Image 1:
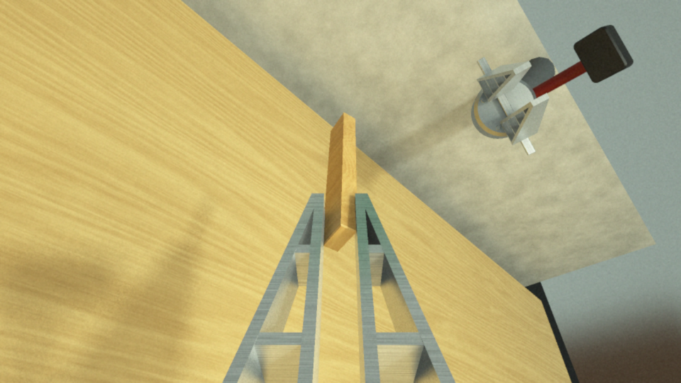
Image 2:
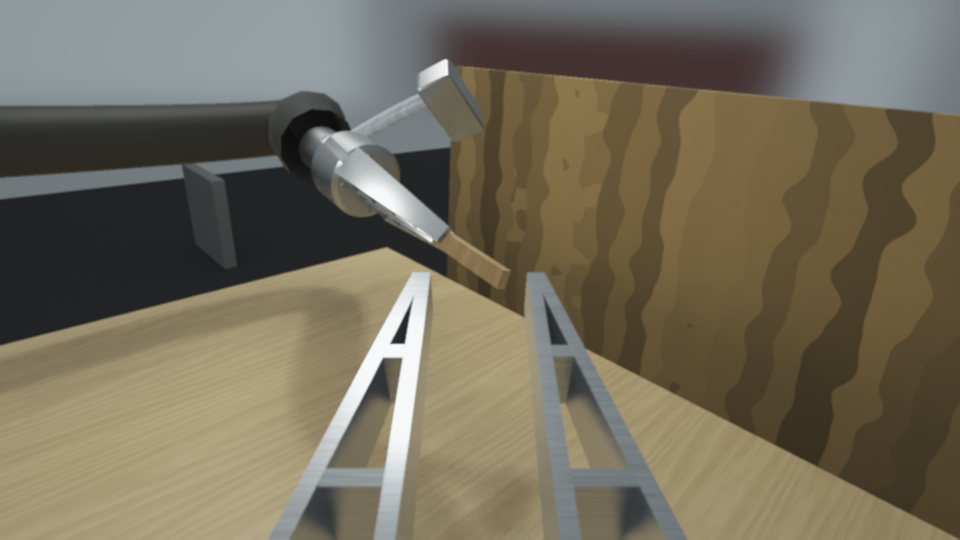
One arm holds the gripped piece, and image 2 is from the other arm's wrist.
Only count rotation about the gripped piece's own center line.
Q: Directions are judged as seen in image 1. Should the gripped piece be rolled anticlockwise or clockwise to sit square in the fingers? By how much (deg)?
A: 32 degrees anticlockwise
